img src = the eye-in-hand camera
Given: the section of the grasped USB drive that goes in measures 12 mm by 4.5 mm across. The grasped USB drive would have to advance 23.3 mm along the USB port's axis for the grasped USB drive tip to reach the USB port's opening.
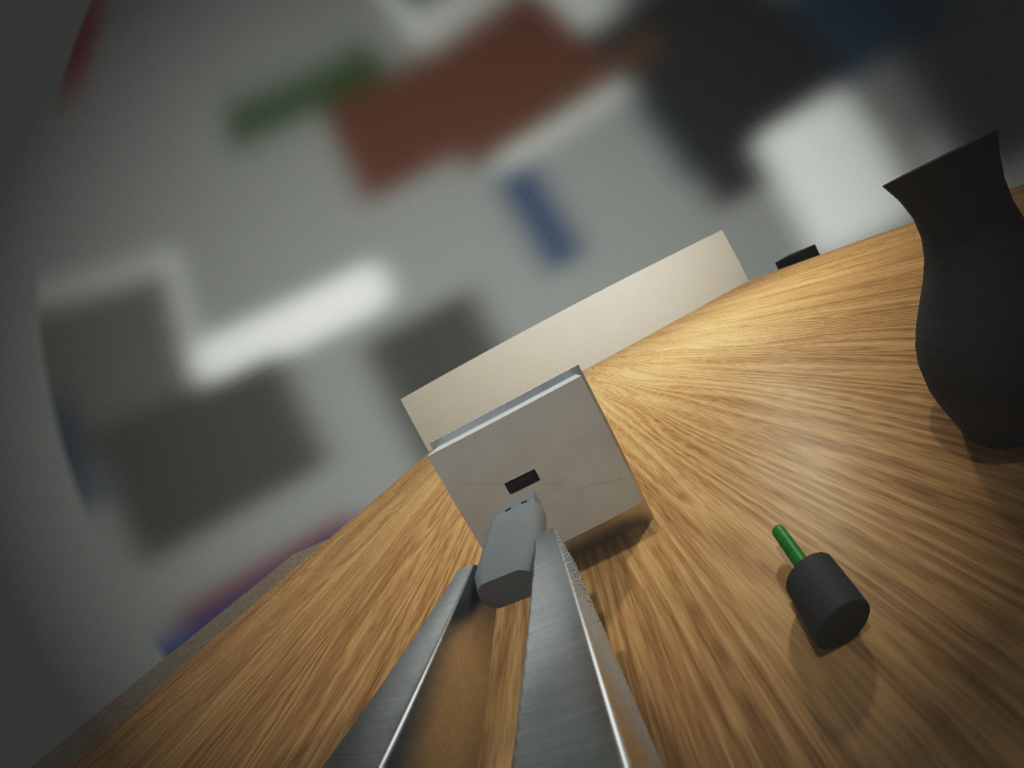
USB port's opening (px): x=522, y=482
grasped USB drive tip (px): x=520, y=504
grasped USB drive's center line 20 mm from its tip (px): x=516, y=534
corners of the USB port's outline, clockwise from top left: x=504, y=483, x=534, y=468, x=540, y=480, x=510, y=495
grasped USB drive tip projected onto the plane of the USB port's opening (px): x=522, y=482
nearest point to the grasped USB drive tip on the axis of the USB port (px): x=520, y=504
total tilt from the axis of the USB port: 3 degrees
